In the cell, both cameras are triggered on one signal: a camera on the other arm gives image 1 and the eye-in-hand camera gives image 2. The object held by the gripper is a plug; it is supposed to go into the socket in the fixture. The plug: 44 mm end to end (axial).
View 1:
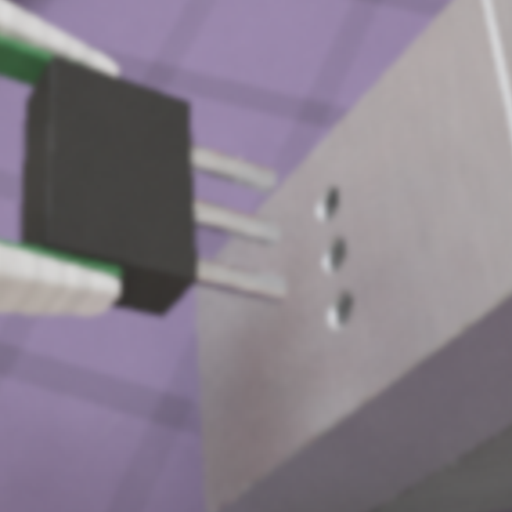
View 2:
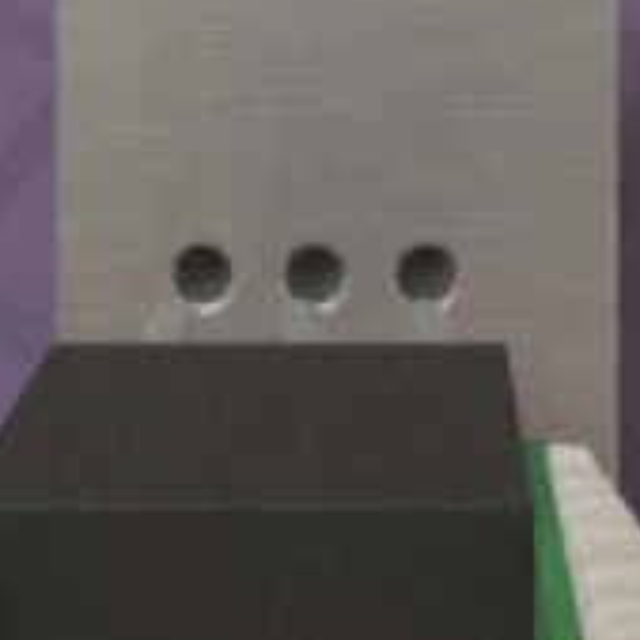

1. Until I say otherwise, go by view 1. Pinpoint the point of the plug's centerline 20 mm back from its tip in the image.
[173, 206]
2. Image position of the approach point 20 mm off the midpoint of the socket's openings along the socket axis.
[241, 228]
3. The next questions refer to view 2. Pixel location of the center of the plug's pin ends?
[300, 323]
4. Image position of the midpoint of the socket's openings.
[313, 277]
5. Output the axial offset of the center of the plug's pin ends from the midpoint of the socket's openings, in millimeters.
13.3
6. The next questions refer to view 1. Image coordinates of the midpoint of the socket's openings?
[334, 254]
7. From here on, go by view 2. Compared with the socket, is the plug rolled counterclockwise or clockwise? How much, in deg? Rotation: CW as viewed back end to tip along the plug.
0.0°
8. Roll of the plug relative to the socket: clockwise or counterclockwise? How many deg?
0.0°
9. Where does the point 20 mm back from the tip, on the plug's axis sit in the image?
[279, 424]
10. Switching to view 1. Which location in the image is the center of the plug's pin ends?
[274, 234]
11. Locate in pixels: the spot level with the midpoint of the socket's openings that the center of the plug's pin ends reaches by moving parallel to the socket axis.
[336, 252]
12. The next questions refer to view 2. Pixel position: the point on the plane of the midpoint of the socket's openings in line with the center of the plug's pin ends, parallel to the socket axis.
[311, 272]
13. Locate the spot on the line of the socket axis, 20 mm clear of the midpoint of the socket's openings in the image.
[297, 359]
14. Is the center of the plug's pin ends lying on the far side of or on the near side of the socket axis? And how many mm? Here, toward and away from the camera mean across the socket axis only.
0.5 mm to the near side
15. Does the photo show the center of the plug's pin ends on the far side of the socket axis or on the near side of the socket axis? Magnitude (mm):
0.5 mm to the near side
